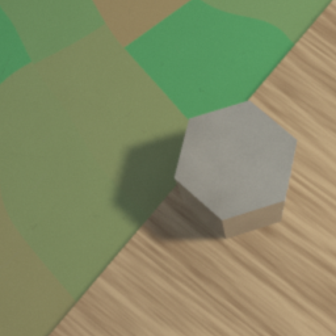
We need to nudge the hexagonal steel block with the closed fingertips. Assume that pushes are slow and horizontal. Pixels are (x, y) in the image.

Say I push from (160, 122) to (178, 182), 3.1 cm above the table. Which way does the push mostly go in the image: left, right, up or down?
down

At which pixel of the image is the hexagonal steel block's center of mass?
(237, 172)

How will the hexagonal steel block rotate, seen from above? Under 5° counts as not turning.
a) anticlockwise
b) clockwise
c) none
a
